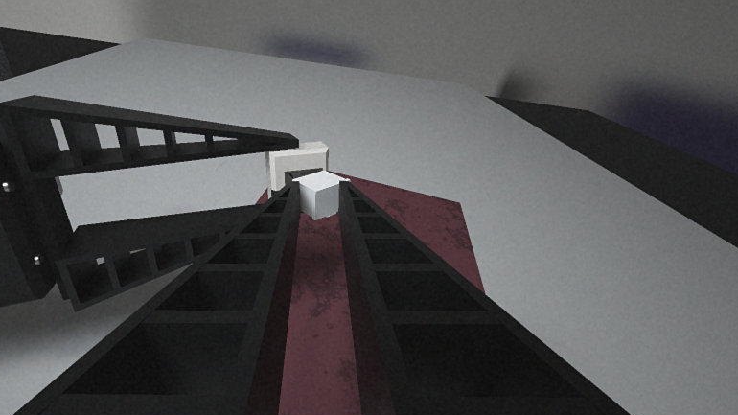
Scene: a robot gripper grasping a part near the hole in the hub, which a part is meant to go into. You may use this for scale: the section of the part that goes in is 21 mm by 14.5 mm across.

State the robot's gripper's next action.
Swing the part's rear end 22.9 deg to the left, pivoting on its leading end. Then slide it straight in.
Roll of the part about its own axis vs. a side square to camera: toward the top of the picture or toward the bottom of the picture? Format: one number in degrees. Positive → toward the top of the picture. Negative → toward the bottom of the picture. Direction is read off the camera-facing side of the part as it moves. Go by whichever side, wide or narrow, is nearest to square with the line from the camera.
-34.4
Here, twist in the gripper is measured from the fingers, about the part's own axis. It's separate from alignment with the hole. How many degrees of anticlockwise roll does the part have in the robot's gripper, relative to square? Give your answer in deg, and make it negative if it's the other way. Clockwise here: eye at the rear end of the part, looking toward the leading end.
-1.7
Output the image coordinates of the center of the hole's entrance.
x=304, y=182
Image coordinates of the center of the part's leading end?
x=308, y=187
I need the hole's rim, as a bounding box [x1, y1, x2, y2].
[284, 167, 323, 197]
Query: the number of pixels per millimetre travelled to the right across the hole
1.8
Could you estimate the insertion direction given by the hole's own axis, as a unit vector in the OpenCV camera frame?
[-0.30, -0.37, 0.88]
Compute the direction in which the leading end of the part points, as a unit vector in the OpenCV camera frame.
[-0.65, -0.33, 0.69]
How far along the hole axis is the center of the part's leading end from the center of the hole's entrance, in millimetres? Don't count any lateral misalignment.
8 mm
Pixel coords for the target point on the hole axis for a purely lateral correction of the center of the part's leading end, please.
x=308, y=187
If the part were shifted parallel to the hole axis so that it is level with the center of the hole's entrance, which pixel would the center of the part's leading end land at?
x=304, y=182
